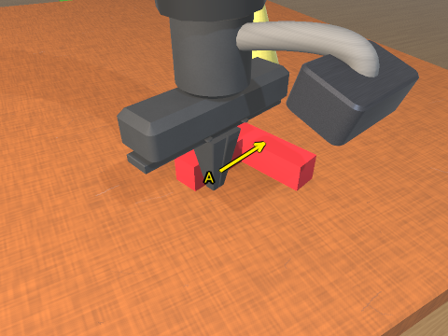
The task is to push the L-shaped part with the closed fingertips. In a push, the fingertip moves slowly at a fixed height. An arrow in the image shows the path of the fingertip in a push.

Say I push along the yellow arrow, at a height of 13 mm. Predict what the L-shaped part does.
It slides along with almost no turn.
